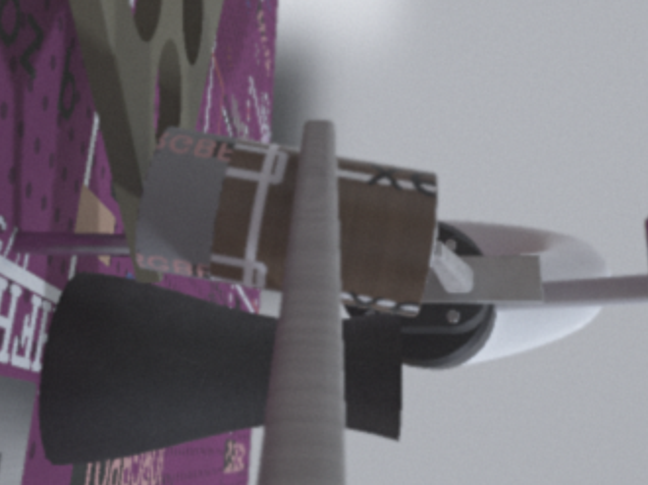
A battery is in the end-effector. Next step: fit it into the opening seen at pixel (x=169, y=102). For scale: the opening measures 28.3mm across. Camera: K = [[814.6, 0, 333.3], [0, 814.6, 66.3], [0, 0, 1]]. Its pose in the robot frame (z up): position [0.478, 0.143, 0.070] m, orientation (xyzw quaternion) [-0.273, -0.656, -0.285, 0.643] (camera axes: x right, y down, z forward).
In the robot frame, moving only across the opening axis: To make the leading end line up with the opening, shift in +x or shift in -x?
-x

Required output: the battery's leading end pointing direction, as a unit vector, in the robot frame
[-0.12, -0.09, -0.99]

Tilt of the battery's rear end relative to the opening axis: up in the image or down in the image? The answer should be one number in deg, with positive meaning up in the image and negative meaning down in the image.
-8.5

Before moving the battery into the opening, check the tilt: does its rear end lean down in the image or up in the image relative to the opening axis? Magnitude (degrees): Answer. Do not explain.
8.5° down

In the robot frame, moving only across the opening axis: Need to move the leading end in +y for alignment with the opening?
yes

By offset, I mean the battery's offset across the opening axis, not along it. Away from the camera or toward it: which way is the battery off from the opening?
toward

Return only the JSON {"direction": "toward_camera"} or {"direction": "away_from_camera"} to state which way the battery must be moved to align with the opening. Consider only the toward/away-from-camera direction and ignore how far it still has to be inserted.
{"direction": "away_from_camera"}

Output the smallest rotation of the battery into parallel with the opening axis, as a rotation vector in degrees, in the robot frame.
[5, -7, 0]
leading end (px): (156, 196)
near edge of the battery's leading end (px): (138, 200)
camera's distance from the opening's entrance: 18.3 cm
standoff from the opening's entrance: 4.3 mm
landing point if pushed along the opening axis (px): (132, 195)
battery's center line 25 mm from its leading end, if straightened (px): (292, 199)
